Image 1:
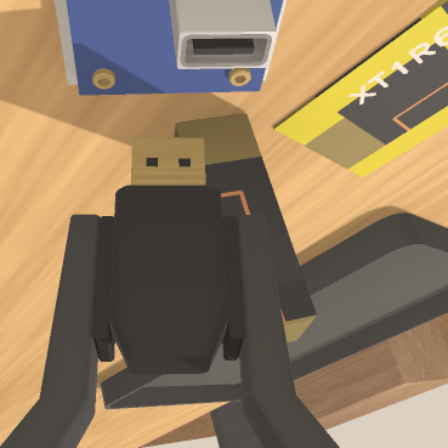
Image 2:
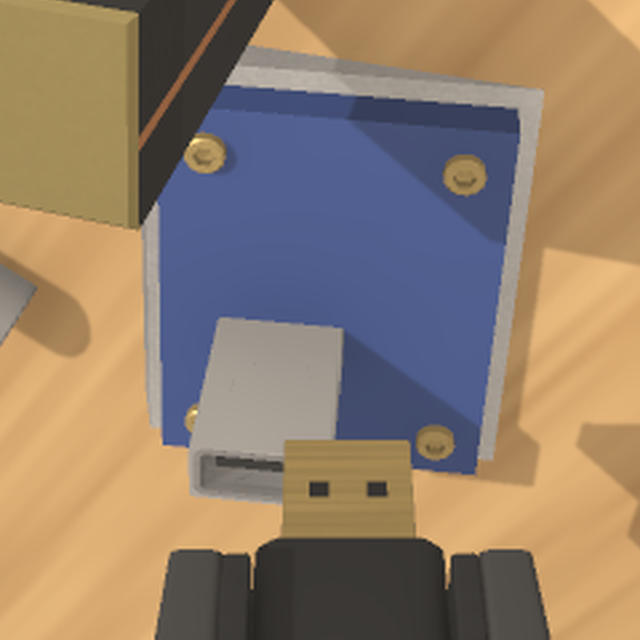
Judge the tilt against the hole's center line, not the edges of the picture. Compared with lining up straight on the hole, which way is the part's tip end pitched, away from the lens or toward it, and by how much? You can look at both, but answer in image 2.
Toward the lens, 6°
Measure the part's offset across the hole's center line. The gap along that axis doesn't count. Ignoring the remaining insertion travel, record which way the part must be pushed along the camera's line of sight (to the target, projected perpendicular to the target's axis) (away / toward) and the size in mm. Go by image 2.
Away, 14 mm
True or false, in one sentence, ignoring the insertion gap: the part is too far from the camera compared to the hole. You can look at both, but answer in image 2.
False, it is not too far from the camera.
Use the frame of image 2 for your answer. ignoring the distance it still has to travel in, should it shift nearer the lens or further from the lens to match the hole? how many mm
further from the lens, 14 mm
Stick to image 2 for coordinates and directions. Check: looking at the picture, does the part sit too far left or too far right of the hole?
Too far right
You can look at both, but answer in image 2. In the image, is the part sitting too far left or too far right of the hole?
Right
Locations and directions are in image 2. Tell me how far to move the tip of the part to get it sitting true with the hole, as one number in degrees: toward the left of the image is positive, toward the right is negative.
-6°
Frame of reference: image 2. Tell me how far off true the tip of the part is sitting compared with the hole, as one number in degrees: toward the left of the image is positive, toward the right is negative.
6°
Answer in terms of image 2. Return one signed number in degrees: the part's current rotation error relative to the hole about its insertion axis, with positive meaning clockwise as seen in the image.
-2
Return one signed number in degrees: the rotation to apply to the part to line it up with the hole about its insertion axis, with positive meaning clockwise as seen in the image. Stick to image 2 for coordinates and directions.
2
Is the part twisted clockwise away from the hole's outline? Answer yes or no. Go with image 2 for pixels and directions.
No
